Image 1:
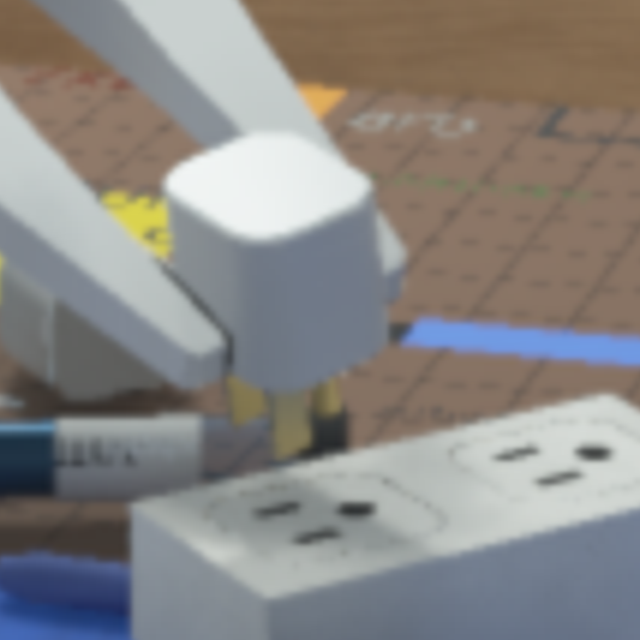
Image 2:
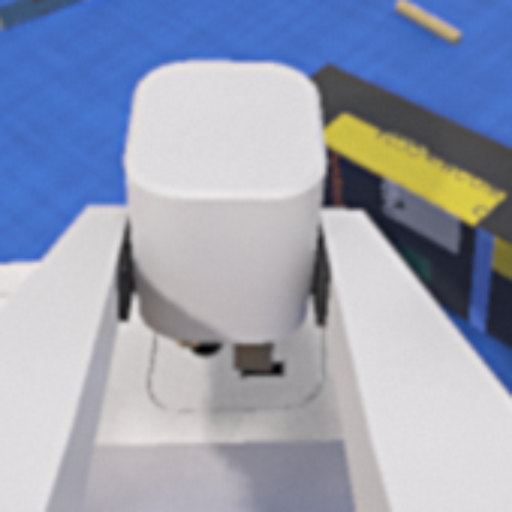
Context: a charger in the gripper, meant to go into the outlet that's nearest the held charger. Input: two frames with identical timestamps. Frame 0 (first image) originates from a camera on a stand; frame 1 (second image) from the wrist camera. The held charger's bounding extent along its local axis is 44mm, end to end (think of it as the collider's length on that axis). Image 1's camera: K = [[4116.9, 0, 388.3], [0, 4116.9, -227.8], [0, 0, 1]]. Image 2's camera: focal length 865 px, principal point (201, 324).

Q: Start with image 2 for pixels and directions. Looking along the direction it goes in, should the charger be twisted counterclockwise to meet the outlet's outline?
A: No.
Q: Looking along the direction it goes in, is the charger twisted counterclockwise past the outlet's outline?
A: Yes.
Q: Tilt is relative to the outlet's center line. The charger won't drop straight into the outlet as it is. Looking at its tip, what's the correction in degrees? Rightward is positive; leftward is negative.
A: +12°
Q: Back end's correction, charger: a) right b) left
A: b
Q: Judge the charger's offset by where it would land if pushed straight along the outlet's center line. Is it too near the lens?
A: Yes
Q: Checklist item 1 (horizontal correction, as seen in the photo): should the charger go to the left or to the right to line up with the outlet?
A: Right
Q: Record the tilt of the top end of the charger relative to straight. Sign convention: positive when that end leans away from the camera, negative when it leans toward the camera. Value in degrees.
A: 4°
